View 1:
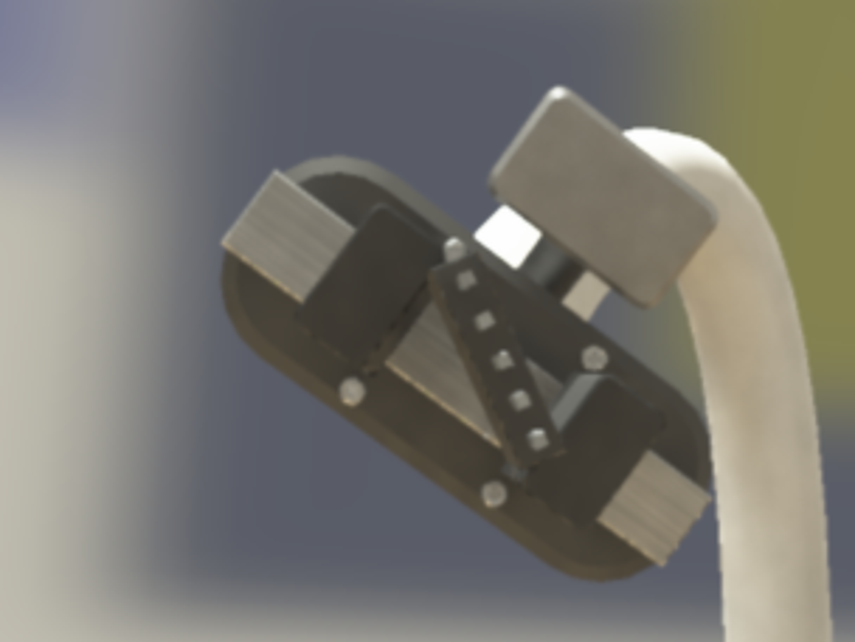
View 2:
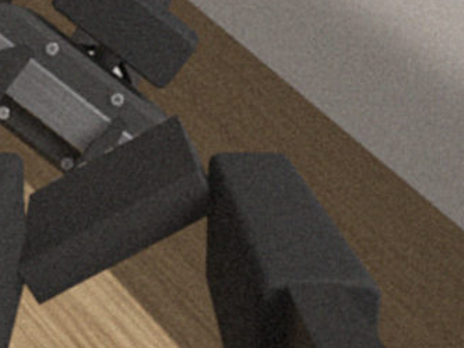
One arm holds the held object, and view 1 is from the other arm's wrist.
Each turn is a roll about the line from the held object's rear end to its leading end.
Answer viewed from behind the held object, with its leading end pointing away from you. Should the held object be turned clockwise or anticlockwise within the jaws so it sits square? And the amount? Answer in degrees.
clockwise, 29°

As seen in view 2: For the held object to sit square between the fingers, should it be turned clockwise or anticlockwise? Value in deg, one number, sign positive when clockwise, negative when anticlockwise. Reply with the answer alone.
29

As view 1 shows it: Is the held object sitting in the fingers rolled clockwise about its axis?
yes

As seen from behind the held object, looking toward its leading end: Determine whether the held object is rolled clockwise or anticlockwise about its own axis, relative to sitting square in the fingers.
anticlockwise
